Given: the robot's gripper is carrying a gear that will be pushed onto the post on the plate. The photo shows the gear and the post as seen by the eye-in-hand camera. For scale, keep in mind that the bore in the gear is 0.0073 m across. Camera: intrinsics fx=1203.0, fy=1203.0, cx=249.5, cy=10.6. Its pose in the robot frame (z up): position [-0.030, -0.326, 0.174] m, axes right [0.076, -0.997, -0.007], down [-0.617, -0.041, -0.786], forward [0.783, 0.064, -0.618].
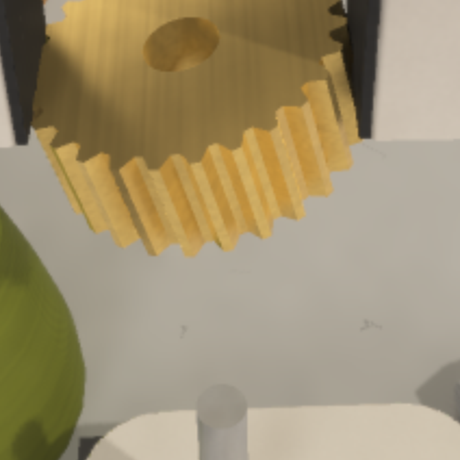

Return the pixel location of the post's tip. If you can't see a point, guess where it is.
[221, 406]
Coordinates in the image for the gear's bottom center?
[212, 130]
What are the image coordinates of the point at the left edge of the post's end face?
[195, 407]
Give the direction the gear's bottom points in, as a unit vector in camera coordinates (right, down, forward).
[0.23, 0.75, 0.63]
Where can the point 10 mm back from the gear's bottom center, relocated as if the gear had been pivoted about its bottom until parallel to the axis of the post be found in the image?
[209, 51]
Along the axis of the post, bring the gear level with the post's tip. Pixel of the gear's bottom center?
[220, 373]
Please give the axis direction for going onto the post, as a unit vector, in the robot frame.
[0.00, 0.00, -1.00]
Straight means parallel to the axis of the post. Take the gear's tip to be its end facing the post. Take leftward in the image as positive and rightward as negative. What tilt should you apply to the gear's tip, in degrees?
13°
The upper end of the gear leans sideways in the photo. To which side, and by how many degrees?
Left, 13°
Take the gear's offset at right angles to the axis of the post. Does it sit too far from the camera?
Yes.
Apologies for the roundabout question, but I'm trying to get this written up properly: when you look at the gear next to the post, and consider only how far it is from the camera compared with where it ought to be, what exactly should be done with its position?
Move it closer to the camera
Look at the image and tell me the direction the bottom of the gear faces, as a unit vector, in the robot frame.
[0.05, -0.22, -0.98]
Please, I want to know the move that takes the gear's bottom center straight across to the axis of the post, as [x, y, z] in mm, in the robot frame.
[-4.4, -0.5, 0.0]
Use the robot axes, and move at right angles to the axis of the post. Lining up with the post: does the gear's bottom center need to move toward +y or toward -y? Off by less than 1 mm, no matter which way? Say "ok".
ok
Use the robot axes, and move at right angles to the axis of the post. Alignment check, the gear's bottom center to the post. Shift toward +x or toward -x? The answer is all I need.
-x
